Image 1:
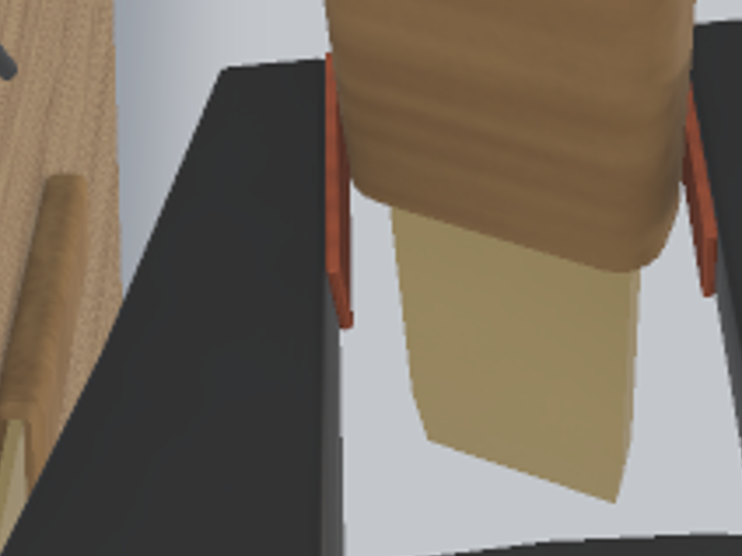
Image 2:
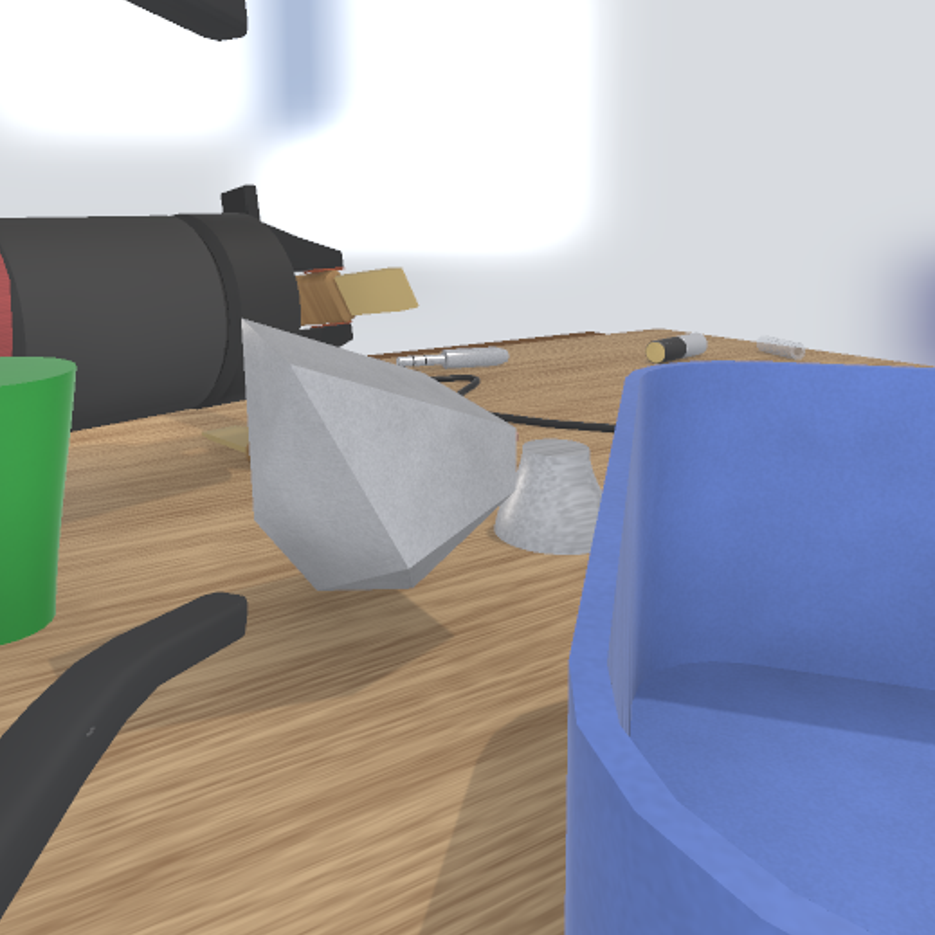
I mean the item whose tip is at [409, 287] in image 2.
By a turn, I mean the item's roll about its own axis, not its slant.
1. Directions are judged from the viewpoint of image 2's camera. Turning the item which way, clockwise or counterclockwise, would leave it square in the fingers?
clockwise
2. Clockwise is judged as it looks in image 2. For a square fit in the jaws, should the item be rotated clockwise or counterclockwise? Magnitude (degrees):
clockwise, 25°
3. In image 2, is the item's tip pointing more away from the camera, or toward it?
toward
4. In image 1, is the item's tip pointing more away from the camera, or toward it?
away
